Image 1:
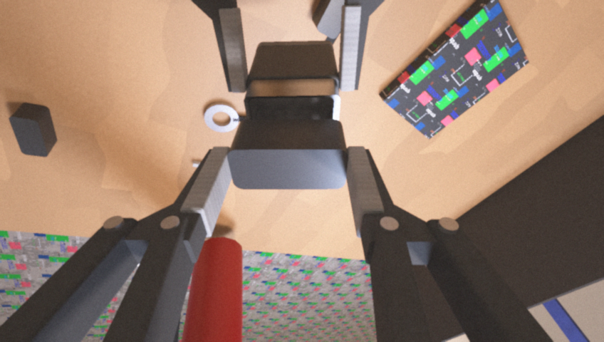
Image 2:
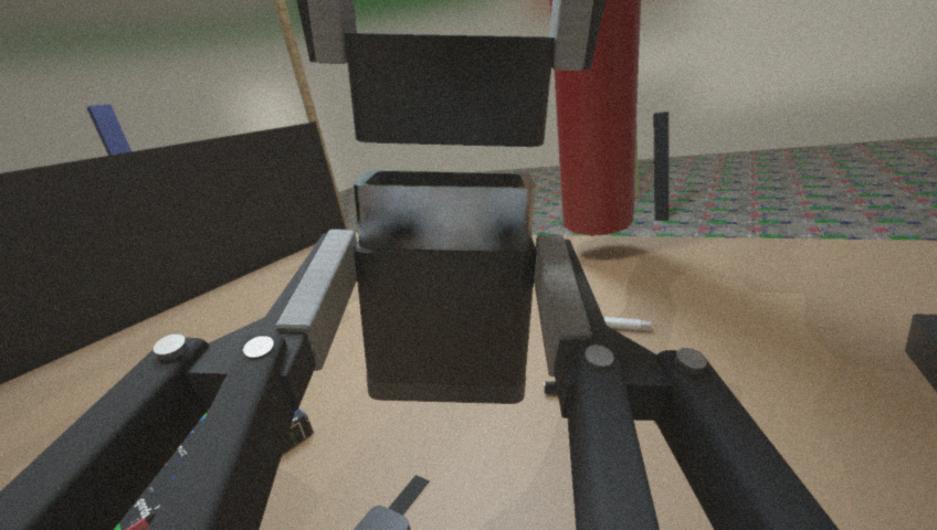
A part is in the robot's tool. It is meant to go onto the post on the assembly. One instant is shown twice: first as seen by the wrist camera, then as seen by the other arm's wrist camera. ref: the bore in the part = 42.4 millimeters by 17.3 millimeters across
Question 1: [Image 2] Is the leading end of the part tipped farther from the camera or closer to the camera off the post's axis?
Farther
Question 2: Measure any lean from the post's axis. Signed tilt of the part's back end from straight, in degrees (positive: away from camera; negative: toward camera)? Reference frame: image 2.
-5°
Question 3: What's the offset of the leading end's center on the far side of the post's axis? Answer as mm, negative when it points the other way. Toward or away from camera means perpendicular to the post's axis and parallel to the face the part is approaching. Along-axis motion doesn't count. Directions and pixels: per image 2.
7.6
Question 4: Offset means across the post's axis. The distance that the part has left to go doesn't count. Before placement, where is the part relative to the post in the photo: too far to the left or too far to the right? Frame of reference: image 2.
It's too far to the right.
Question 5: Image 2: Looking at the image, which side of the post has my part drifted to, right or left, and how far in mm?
Right, 1.3 mm
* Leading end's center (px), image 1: [290, 138]
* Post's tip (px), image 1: [292, 112]
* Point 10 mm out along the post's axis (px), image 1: [291, 125]
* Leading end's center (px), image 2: [451, 136]
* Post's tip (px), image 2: [446, 178]
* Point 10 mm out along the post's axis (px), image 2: [446, 136]
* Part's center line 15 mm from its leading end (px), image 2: [451, 70]
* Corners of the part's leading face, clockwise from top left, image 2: [351, 142], [371, 126], [536, 130], [546, 147]
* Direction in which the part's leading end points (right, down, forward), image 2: [-0.02, 0.88, 0.48]
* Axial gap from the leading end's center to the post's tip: 9.0 mm
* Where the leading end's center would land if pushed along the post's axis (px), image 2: [451, 172]
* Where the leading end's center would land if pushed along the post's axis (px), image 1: [291, 126]
